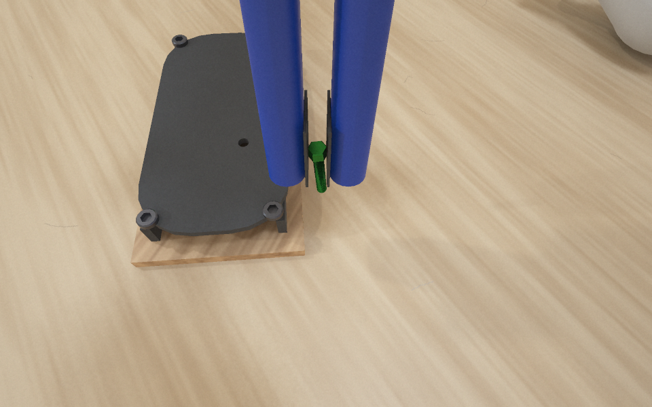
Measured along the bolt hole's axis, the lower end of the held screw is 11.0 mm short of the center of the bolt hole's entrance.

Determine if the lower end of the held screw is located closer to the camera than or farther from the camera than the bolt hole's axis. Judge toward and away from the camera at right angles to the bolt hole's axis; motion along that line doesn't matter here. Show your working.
Tip at (321, 189), bolt hole at (243, 142)
Gap along the axis ≈ 11.0 mm
Pushed straight in, it lands at (321, 206)
Its miss has a component of 74.9 px closer to the camera
Scale that way ≈ 2.39 px/mm
Offset = 74.9 / 2.39 = 31.3 mm
So: closer
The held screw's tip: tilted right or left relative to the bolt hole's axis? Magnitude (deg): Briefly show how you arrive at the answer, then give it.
Tip at (321, 189)
10 mm back along its center line: (319, 169)
If it were straight, that would be at (322, 169)
The difference has a component of 2.5 px left
At about 3.61 px/mm, that's 2.5 / 3.61 = 0.7 mm
Its tail end leans asin(0.7 / 10) = 4° that way, so its tip points right
So: right, 4°
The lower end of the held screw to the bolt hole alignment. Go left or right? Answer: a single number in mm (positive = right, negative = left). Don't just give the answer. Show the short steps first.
Tip at (321, 189), bolt hole at (243, 142)
Gap along the axis ≈ 11.0 mm
Pushed straight in, it lands at (321, 206)
Its miss has a component of 66.7 px right
Scale that way ≈ 2.92 px/mm
Offset = 66.7 / 2.92 = 22.8 mm
So: -22.8
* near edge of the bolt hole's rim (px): (243, 146)
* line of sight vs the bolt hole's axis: 41°
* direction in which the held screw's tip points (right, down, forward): [0.06, 0.50, 0.87]
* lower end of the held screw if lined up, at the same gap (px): (237, 121)
